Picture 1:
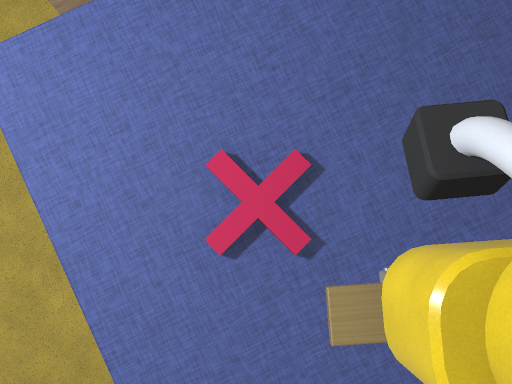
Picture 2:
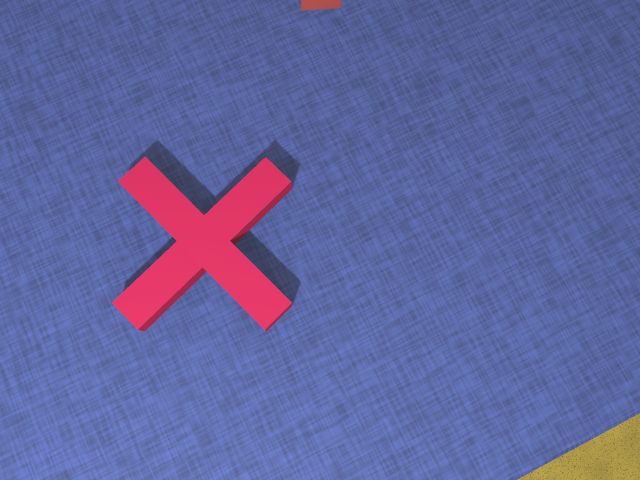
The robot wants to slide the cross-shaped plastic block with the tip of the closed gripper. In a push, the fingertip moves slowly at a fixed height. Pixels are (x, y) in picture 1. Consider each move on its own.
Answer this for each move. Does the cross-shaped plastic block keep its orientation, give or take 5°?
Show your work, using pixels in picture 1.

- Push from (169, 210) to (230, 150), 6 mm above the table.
Center of mass: (258, 202)
Looking along the push, its line passes 42 mm left of the center of mass.
Pushing on the left turns it clockwise.
Answer: No.

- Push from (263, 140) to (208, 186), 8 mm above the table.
Center of mass: (258, 202)
Looking along the push, its line passes 32 mm right of the center of mass.
Pushing on the right turns it counterclockwise.
Answer: No.

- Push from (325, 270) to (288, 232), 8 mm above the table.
Center of mass: (258, 202)
The line of the push goes through the center of mass.
That leaves almost no lever to turn it.
Answer: Yes.

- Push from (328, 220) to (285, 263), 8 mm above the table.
Center of mass: (258, 202)
Looking along the push, its line passes 46 mm left of the center of mass.
Pushing on the left turns it clockwise.
Answer: No.

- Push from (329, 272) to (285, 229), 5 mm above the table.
Center of mass: (258, 202)
Looking along the push, its line passes 1 mm right of the center of mass.
That leaves almost no lever to turn it.
Answer: Yes.
